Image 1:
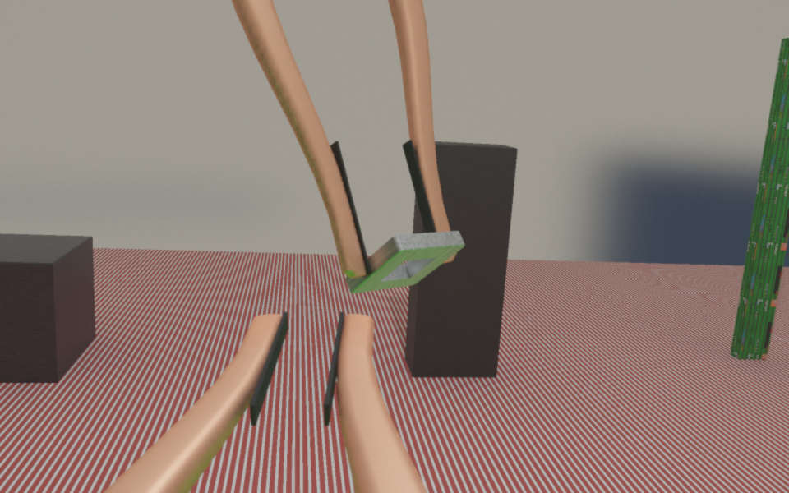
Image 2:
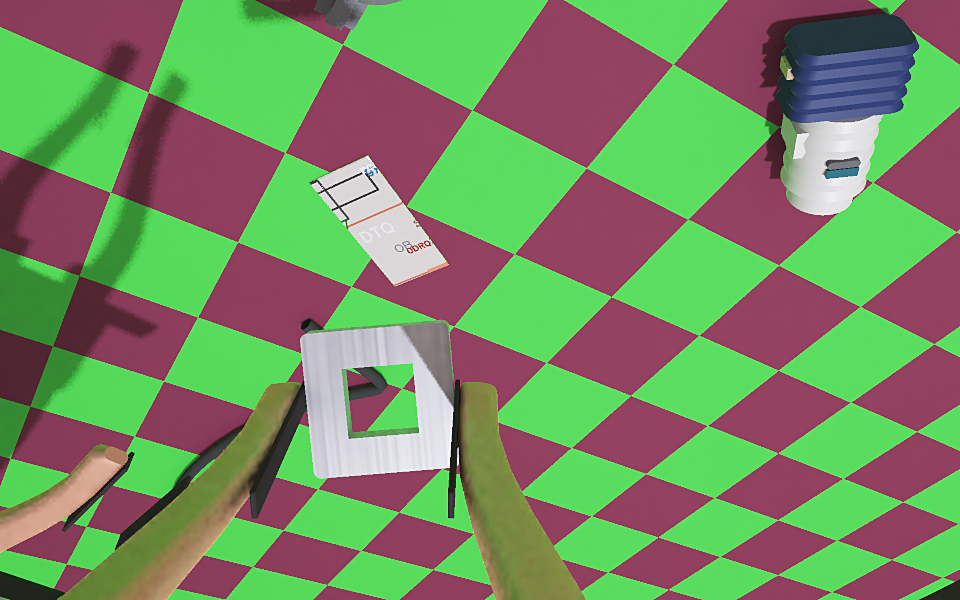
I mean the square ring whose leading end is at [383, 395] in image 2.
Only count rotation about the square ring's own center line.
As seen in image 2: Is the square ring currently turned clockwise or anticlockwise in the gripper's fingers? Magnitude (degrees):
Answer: anticlockwise, 5 degrees
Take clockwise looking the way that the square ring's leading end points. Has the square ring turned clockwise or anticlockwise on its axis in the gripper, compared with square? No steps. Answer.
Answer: anticlockwise
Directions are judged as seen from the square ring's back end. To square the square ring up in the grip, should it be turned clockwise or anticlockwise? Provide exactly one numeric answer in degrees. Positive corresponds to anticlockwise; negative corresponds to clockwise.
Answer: -5
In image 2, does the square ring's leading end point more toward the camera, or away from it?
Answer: away
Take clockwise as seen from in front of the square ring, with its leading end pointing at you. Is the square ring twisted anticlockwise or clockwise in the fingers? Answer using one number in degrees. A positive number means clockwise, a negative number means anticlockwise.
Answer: 5
